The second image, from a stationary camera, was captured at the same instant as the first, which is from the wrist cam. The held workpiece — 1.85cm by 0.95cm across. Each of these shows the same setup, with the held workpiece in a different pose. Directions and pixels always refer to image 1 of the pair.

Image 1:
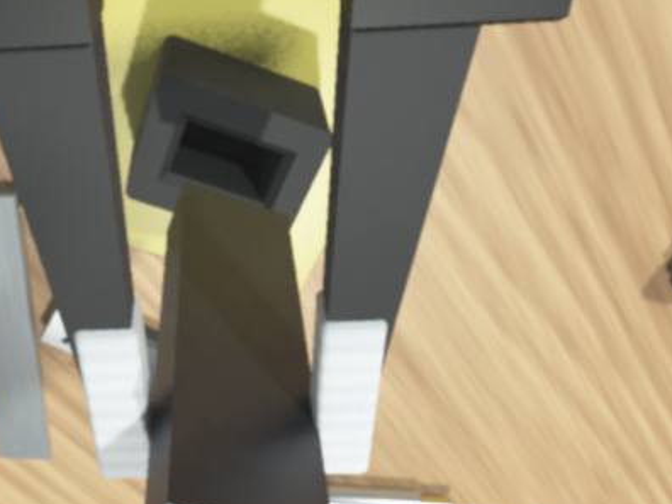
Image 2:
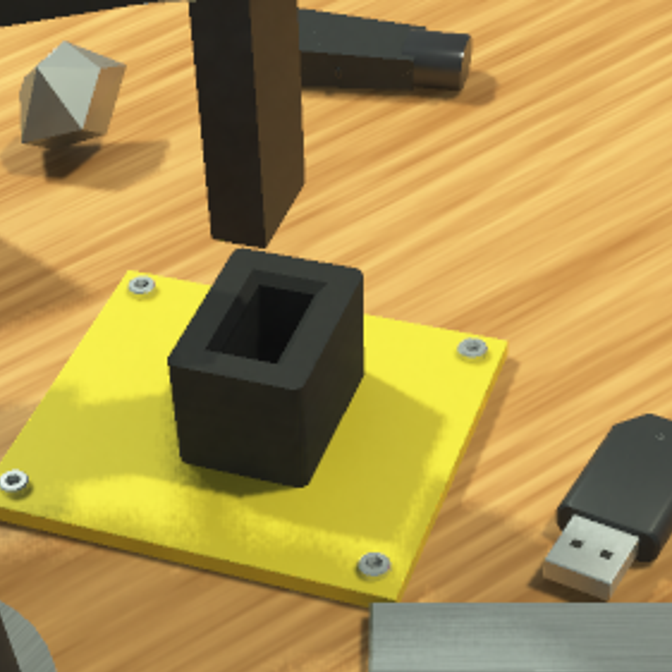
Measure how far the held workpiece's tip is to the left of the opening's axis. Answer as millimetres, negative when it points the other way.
0.2
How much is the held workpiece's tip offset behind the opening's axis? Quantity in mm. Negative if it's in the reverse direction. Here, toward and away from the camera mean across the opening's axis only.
-0.1
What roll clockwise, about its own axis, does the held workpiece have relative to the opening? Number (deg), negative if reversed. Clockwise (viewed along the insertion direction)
0
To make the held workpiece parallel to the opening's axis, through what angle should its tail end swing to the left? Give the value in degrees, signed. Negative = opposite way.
0
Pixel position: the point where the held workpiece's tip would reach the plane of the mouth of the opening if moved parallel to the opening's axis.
(225, 166)

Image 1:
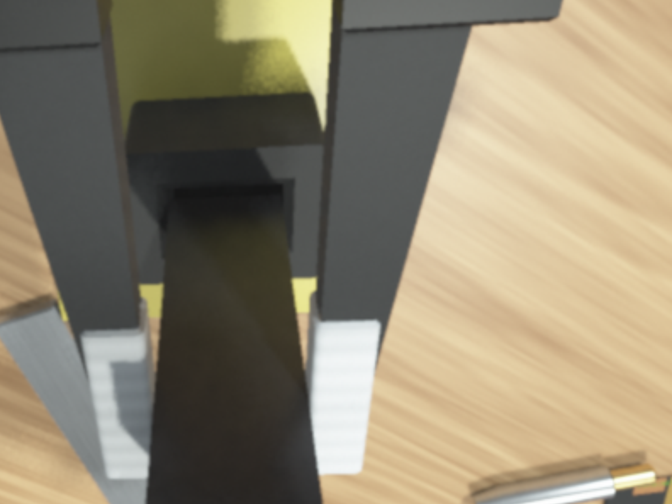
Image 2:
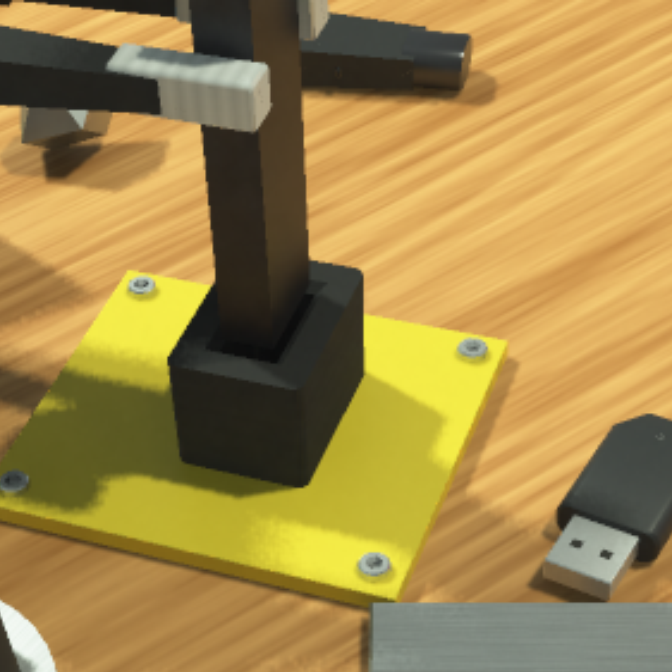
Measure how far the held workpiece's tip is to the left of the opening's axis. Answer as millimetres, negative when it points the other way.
0.0
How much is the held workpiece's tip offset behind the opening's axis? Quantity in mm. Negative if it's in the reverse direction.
0.0
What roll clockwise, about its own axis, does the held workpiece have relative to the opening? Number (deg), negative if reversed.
0
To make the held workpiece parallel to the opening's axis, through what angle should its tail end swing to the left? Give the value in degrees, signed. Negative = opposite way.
0
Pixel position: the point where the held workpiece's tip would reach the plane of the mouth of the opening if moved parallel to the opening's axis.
(225, 219)

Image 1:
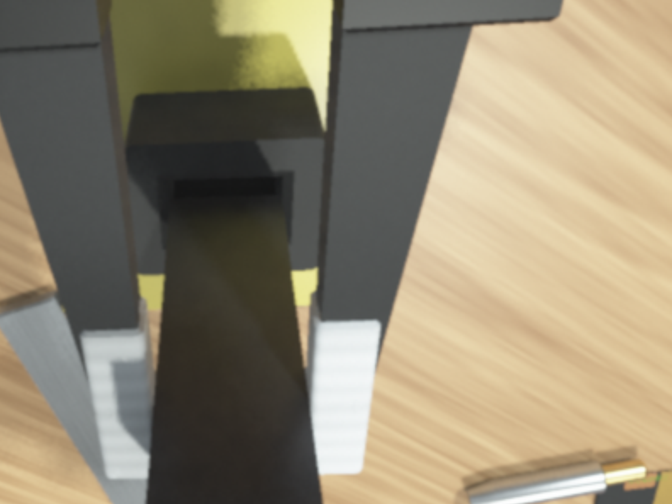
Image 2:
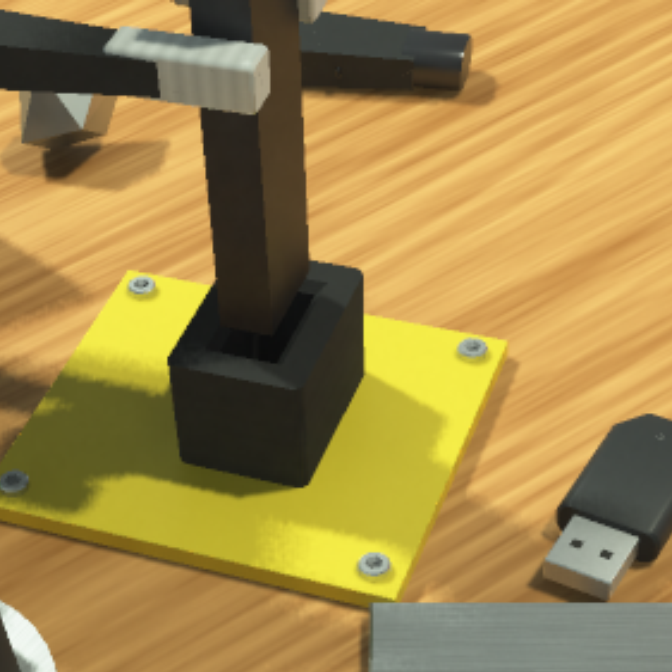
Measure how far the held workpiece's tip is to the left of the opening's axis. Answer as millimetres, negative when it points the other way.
0.0
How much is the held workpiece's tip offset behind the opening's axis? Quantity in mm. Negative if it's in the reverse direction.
0.0
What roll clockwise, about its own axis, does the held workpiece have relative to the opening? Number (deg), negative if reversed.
0
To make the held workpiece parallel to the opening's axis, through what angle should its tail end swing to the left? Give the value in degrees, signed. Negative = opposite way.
0
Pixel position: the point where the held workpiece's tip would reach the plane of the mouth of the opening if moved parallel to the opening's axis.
(225, 211)
